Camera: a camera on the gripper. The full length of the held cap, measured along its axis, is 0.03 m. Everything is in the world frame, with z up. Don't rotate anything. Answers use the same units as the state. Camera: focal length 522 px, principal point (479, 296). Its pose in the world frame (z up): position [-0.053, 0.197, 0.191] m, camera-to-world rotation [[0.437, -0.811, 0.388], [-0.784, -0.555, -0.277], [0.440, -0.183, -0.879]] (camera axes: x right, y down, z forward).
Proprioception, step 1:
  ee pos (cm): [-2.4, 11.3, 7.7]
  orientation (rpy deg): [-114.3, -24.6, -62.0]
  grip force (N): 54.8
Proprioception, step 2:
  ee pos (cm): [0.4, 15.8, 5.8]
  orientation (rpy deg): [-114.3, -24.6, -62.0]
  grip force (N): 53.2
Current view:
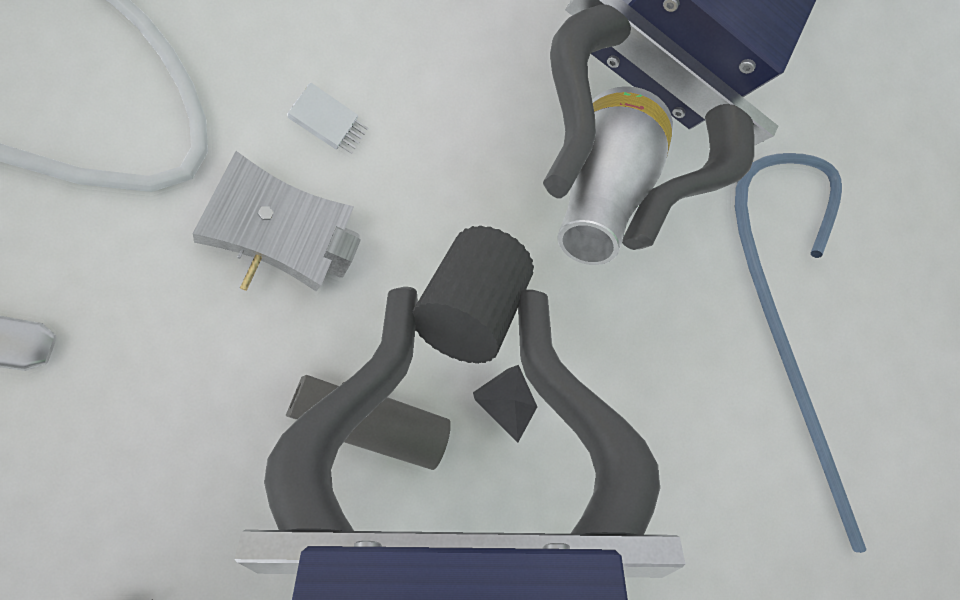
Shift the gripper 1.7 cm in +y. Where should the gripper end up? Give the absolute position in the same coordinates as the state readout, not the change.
[0.4, 17.5, 5.8]
